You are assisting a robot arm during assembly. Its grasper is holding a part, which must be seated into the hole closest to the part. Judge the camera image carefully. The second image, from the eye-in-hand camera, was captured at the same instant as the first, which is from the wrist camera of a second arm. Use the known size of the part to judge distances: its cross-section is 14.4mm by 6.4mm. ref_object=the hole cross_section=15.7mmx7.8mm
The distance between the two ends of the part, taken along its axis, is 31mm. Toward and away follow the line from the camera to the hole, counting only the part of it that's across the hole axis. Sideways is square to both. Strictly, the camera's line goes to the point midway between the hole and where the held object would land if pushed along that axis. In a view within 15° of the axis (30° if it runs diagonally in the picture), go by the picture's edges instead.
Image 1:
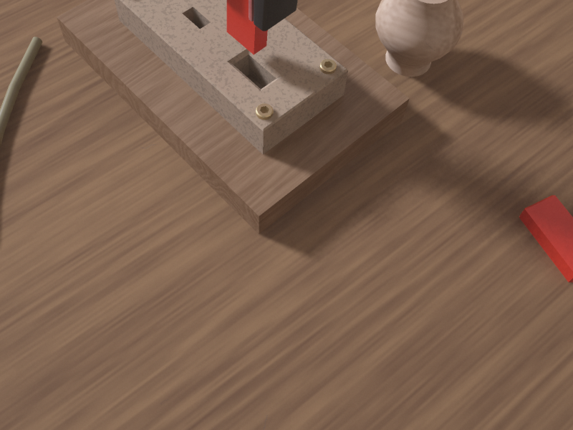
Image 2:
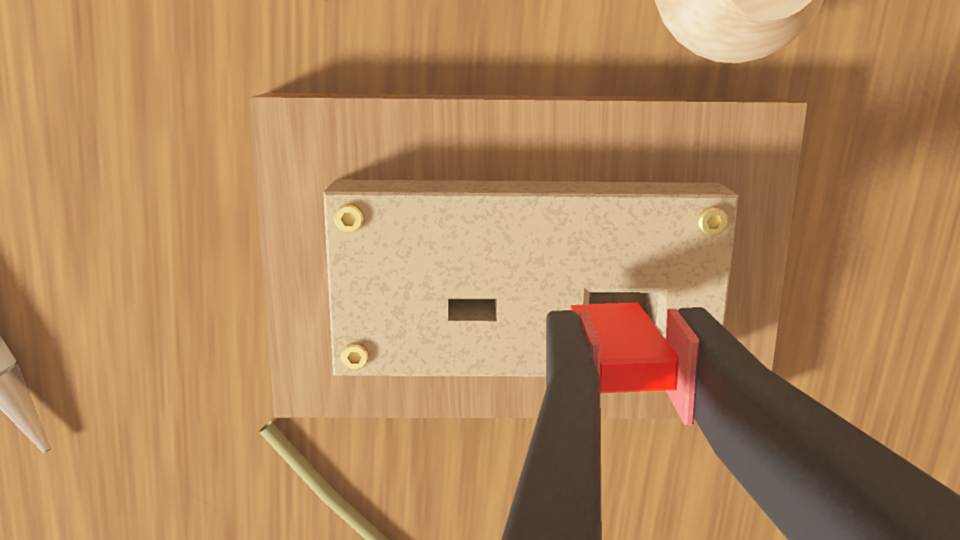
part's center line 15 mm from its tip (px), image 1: x=247, y=9
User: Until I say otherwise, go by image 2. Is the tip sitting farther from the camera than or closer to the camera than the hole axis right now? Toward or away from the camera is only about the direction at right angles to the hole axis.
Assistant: closer
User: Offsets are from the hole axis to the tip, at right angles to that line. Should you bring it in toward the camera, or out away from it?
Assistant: Out away from it
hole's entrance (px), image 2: x=624, y=310
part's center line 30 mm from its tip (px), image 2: x=636, y=373
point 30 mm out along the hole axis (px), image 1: x=254, y=7
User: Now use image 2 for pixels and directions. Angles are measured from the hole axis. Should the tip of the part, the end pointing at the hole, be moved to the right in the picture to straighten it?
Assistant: Yes
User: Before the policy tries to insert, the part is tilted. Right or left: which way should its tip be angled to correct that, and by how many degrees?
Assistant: Right, 2 degrees
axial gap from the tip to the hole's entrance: 8.6 mm
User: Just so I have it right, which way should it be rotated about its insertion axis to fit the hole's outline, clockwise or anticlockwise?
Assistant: Clockwise
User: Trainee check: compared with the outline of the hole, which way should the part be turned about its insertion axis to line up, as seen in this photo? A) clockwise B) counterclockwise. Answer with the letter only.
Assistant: A
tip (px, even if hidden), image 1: x=246, y=40
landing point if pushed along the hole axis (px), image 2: x=596, y=303
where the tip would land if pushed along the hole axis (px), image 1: x=246, y=56
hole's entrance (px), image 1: x=254, y=68
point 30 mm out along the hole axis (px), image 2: x=654, y=365
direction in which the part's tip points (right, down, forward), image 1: [-0.08, 0.47, 0.88]
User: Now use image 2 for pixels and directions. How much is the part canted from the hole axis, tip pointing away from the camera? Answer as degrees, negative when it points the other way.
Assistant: 0
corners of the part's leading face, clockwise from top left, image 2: x=573, y=306, x=633, y=304, x=632, y=326, x=572, y=328
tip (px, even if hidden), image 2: x=603, y=316
